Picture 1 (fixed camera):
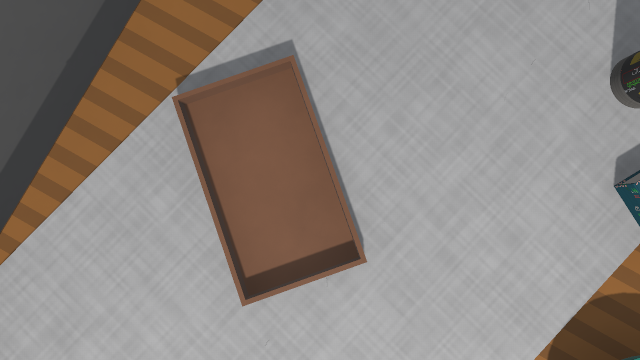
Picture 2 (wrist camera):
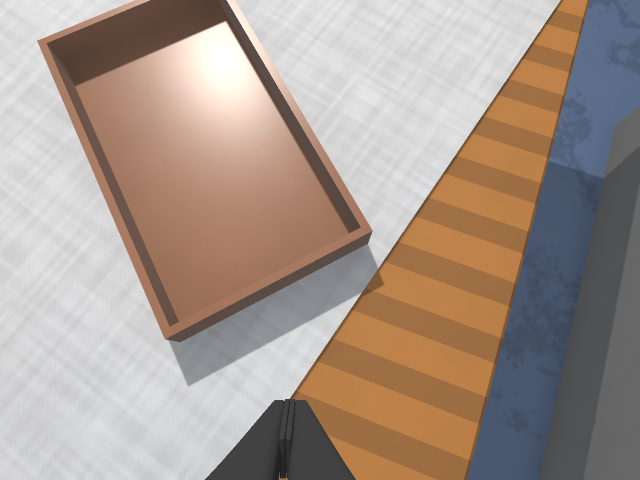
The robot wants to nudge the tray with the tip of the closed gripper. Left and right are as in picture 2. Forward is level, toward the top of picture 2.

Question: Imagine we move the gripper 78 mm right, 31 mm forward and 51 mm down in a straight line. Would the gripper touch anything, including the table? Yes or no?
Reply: No
